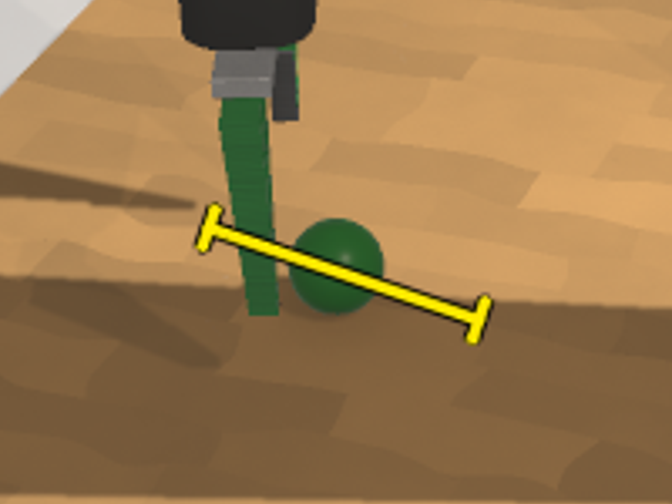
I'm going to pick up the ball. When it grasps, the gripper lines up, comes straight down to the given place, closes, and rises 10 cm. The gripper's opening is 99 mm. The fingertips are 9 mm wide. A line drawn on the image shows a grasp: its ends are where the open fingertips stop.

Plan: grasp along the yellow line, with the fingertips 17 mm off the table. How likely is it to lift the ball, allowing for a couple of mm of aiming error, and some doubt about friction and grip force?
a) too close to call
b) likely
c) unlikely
b
